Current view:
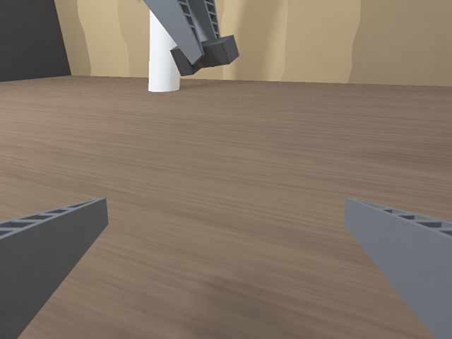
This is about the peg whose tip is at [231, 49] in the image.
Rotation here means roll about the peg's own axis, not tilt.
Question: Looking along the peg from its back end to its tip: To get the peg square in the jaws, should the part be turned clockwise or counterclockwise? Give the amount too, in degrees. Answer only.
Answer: counterclockwise, 28°

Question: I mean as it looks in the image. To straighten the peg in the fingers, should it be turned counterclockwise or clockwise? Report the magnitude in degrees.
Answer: clockwise, 28°

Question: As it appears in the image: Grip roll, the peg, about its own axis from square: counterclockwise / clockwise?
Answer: counterclockwise
